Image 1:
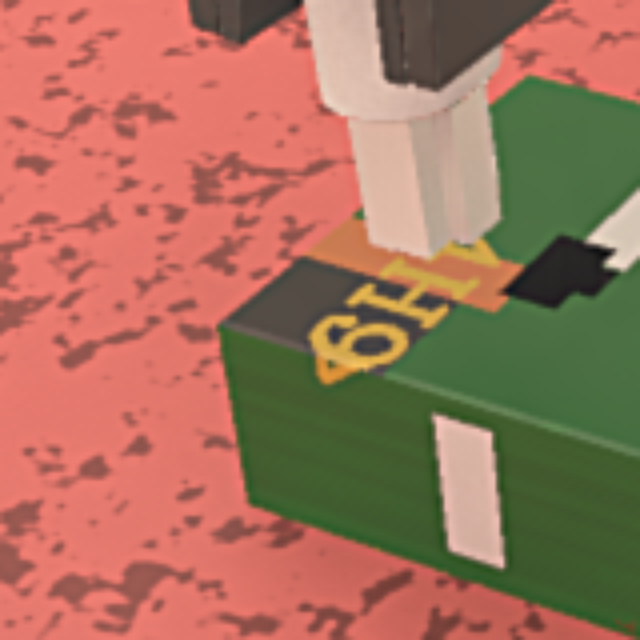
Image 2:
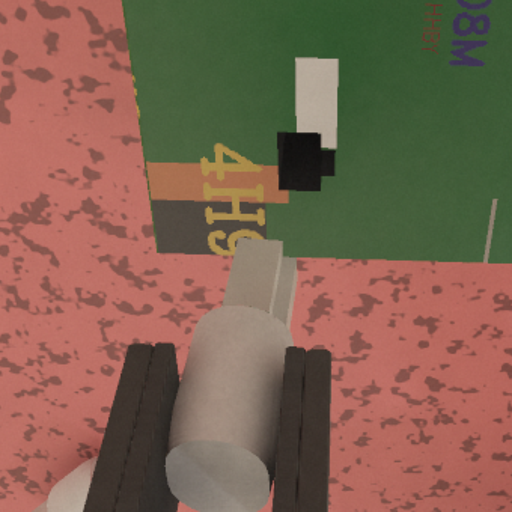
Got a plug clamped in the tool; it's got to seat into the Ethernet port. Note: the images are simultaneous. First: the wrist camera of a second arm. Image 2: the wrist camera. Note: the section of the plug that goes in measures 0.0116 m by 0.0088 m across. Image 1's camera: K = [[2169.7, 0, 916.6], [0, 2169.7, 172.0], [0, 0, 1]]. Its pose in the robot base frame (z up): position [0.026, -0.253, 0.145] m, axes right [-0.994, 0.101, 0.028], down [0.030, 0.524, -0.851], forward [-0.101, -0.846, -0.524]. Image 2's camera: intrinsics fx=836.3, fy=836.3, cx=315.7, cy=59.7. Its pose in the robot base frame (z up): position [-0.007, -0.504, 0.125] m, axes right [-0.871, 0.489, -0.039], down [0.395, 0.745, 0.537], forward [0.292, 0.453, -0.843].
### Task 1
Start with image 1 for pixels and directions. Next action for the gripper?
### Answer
Swing the plug's back end 3° right, pivoting on its tip. Move the plug 11 mm right and 6 mm away from the camera. Then slide it straight in.
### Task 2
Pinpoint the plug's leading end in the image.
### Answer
(436, 222)
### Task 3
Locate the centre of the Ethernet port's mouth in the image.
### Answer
(558, 271)
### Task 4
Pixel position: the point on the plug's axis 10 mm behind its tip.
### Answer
(421, 128)
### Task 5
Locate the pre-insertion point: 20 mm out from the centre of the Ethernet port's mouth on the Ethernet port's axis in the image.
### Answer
(546, 96)
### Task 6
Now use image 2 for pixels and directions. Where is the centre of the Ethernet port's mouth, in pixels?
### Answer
(299, 162)
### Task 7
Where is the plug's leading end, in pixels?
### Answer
(261, 265)
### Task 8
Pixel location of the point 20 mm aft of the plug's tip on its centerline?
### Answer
(239, 376)
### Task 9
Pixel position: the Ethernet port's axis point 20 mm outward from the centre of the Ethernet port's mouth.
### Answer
(291, 255)
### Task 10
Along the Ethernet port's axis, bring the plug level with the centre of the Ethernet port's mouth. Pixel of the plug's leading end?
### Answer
(267, 215)
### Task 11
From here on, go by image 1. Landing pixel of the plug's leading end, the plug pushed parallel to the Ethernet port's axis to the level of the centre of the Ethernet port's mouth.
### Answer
(447, 318)
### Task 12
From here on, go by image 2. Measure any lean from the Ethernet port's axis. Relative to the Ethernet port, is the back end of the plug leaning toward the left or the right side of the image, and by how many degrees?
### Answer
Toward the left side, 3 degrees
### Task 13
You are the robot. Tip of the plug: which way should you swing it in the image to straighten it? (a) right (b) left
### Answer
b
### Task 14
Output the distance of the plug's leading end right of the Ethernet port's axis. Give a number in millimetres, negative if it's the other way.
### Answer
-4
